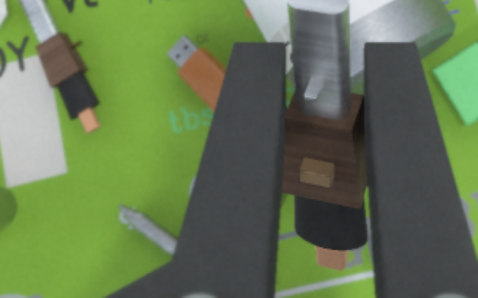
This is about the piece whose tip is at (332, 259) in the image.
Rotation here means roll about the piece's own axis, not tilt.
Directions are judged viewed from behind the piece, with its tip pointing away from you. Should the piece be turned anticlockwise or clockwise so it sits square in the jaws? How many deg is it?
15 degrees anticlockwise
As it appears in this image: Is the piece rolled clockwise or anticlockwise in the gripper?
Clockwise
